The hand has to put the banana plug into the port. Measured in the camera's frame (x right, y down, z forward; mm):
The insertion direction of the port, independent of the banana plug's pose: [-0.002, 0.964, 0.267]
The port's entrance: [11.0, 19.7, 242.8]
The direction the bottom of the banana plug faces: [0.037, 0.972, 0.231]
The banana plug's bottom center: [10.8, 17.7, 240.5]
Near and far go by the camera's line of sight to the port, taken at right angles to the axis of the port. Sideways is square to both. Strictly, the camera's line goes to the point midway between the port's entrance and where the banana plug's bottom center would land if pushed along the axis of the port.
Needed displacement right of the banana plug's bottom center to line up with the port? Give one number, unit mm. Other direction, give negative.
0
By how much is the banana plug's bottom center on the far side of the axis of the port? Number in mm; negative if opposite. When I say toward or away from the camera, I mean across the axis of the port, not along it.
-2
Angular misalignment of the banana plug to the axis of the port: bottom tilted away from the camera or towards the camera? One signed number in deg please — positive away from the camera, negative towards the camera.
-2
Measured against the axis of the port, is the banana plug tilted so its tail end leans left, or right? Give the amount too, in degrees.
left, 2°
